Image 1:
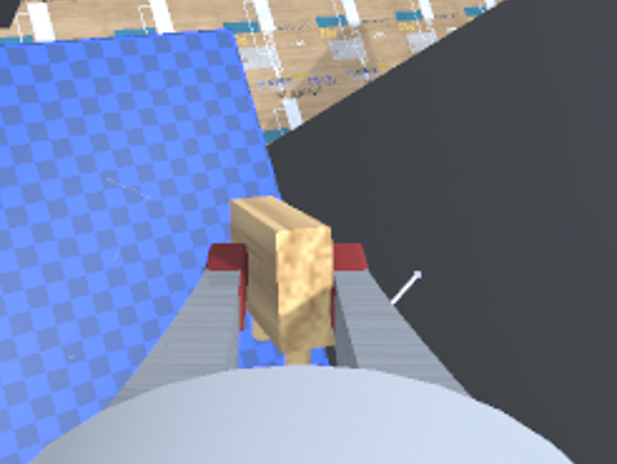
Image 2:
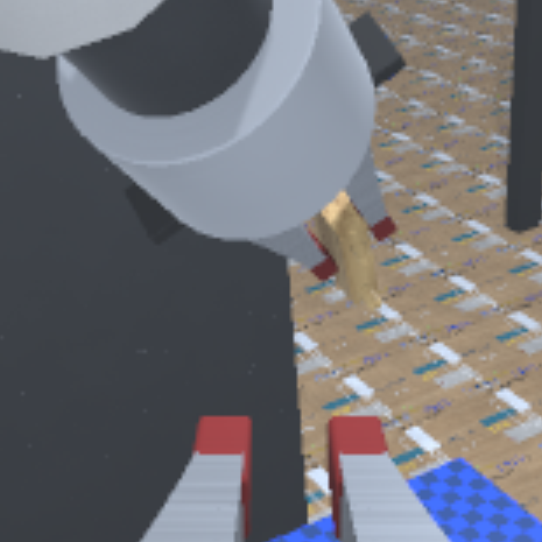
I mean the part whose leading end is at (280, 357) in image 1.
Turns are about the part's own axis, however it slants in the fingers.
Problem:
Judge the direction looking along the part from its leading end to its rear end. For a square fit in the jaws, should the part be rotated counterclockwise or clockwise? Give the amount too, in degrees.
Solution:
15.9° counterclockwise
